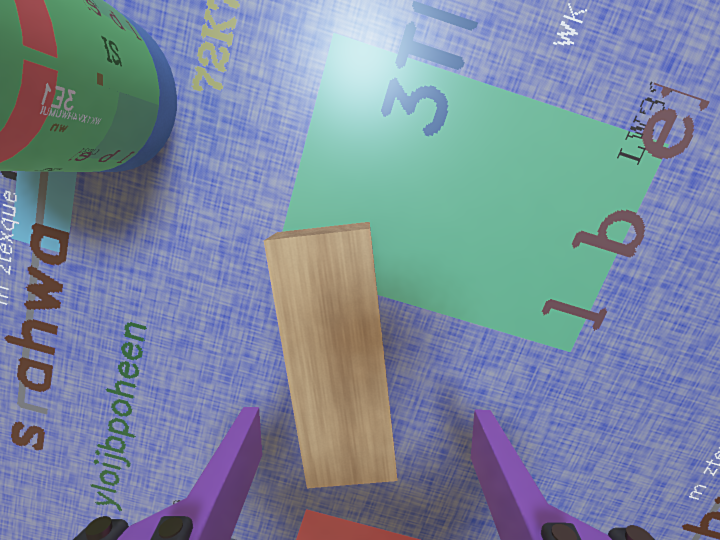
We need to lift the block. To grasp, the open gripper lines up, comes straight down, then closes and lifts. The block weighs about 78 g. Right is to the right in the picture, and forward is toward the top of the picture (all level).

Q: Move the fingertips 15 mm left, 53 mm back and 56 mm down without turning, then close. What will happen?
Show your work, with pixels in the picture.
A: Open fingertips: (267, 451) and (406, 453)
Their height above the table: 13 mm
Way in: clear.
The fingers overlap it by 11 mm from their tips.
Width at the pads: 44 mm
Once gripped, the pads press on it head-on.
Weight: about 78 g
Center of mass: (337, 357), 53 mm horizontally from the middle of where it's gripped
The pads can hold that.
Answer: It's held firmly, and lifts cleanly.

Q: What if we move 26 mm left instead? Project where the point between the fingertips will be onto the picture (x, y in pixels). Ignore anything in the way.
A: (288, 432)

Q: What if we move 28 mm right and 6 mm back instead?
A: (450, 449)
